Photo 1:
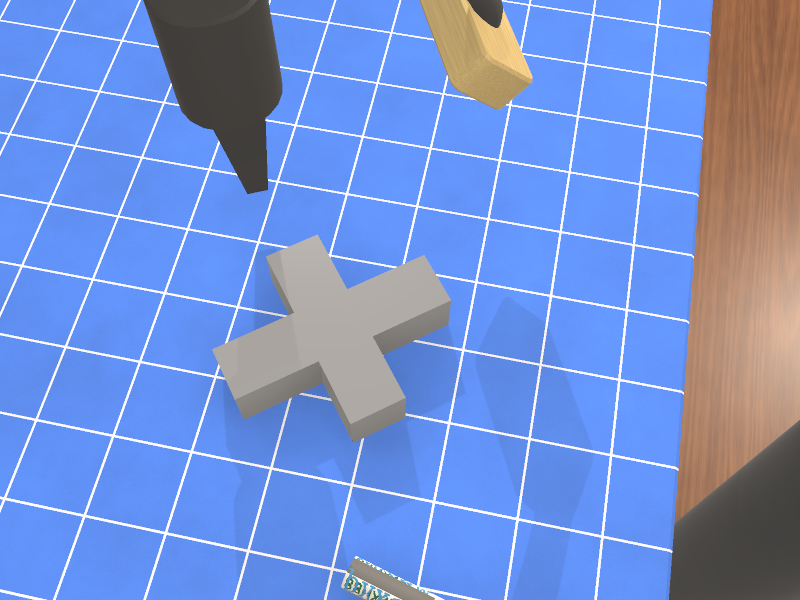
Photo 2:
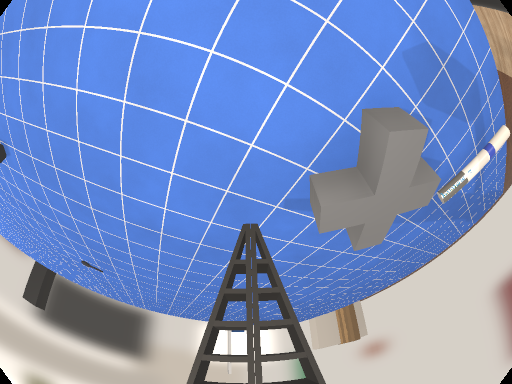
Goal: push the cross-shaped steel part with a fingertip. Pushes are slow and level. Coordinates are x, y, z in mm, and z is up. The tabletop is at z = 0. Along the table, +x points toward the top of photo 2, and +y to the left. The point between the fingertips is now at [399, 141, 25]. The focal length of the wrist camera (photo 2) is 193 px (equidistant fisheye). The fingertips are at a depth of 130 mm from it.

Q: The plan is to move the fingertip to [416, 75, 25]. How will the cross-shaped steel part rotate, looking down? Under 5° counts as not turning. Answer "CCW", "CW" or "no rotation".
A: no rotation

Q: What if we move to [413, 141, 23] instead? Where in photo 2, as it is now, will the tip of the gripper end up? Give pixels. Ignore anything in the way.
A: [249, 213]
